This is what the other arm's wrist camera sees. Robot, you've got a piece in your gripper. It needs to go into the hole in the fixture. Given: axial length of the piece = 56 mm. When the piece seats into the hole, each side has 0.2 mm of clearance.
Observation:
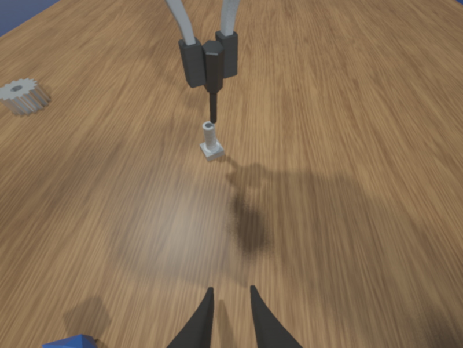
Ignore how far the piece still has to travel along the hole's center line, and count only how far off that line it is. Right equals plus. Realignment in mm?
-4 mm
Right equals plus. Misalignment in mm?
4 mm
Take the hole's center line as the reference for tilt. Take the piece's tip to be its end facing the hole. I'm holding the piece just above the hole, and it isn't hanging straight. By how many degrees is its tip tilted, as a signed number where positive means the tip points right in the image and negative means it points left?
-3.4°
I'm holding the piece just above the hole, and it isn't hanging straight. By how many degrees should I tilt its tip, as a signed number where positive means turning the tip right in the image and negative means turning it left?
3.4°
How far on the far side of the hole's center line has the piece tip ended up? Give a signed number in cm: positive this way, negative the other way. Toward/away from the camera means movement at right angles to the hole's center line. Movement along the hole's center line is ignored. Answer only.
0.0
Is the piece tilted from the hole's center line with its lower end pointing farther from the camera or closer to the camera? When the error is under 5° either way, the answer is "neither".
farther
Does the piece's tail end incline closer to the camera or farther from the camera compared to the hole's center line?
closer
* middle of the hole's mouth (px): (208, 125)
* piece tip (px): (213, 120)
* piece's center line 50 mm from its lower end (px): (212, 58)
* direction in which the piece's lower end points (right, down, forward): [-0.06, 0.39, 0.92]
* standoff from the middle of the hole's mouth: 0.3 cm
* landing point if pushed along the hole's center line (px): (213, 124)
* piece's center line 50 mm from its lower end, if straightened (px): (205, 48)
